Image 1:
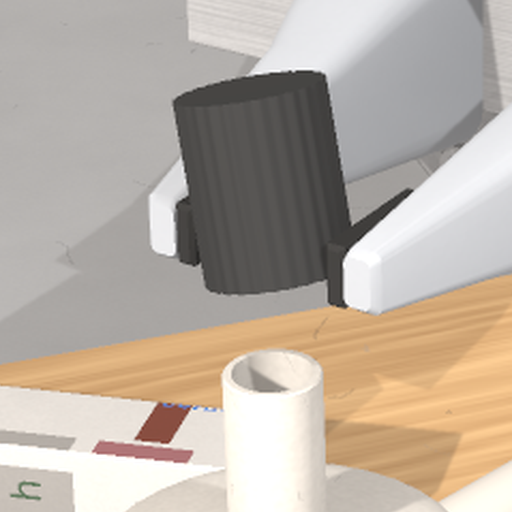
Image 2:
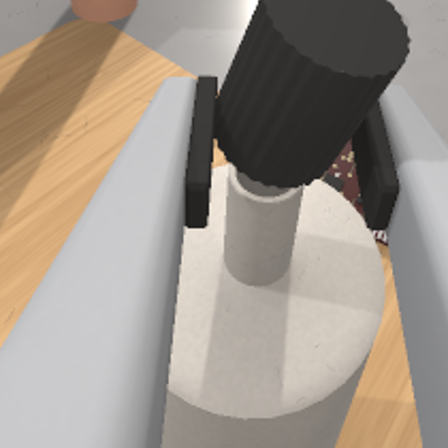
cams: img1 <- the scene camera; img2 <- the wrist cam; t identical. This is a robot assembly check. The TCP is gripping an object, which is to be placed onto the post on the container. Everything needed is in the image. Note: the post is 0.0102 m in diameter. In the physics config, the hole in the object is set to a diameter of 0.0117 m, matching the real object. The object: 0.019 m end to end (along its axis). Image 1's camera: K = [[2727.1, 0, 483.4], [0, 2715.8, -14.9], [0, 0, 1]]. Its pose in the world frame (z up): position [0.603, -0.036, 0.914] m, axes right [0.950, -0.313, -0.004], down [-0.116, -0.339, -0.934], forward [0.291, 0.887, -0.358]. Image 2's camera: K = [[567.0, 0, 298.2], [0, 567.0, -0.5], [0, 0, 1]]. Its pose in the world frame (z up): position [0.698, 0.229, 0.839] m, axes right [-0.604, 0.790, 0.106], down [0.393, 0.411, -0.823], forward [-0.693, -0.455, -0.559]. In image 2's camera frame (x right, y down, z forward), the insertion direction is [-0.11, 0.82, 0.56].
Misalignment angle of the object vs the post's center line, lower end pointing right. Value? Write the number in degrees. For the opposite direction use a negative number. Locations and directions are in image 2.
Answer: -15
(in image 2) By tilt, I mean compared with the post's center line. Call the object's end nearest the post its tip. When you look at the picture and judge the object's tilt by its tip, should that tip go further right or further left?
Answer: The tip should go further right.
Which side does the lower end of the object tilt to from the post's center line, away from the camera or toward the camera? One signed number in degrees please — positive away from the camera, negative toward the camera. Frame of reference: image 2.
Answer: 5
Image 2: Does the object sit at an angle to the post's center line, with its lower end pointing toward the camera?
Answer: No
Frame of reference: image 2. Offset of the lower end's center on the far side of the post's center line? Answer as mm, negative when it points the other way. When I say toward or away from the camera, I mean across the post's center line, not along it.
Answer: -2.2
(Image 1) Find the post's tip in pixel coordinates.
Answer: (272, 372)
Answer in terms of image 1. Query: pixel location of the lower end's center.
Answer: (281, 272)
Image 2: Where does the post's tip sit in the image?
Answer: (267, 170)
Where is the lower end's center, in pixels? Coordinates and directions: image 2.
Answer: (274, 128)
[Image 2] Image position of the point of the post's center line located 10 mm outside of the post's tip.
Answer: (273, 116)
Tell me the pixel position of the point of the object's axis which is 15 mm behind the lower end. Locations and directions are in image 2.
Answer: (323, 42)
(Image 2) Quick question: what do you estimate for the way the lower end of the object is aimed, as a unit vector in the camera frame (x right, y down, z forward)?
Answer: [-0.35, 0.72, 0.60]
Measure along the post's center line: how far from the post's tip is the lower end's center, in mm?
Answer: 10.2 mm
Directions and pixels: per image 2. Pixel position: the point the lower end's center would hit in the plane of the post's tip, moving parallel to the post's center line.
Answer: (268, 184)
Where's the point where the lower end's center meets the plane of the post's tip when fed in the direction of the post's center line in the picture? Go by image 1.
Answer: (284, 362)
